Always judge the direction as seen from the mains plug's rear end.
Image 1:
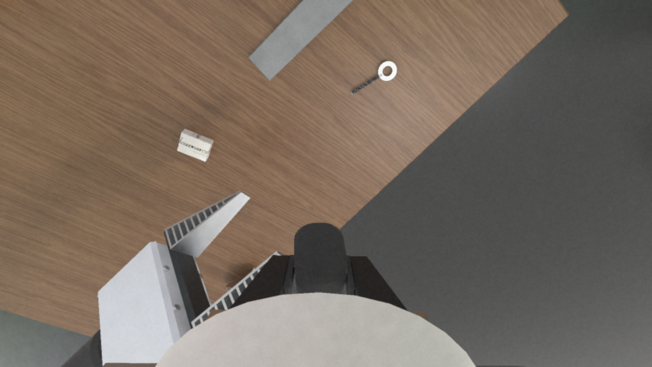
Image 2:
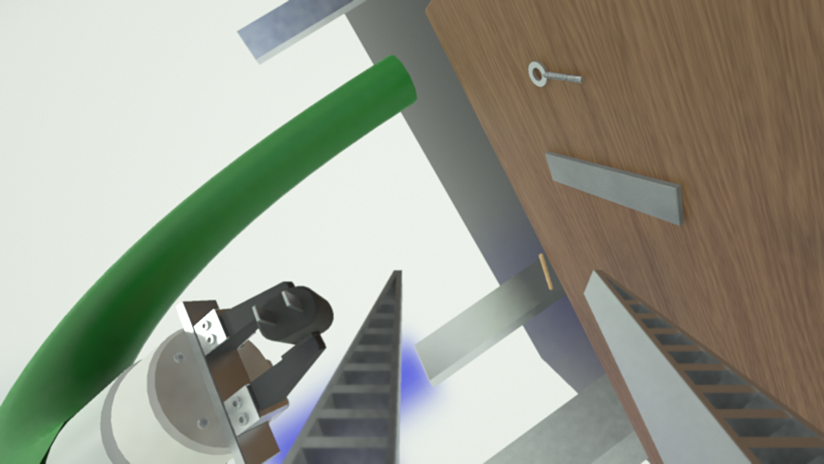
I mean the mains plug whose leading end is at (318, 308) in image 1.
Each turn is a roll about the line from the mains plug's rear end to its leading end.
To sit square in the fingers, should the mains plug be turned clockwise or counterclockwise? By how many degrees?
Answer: 5° clockwise
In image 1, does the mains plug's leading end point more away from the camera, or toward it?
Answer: Away
